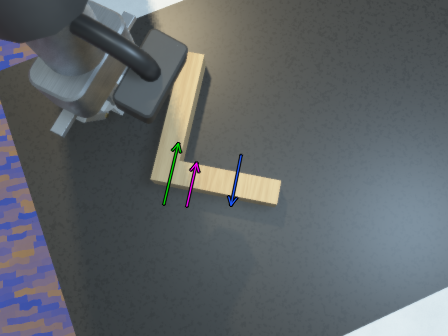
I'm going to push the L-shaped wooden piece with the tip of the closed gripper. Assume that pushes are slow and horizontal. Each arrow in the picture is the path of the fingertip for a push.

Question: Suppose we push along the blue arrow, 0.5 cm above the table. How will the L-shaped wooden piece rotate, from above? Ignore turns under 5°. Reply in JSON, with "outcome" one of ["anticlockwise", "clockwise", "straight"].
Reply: {"outcome": "clockwise"}
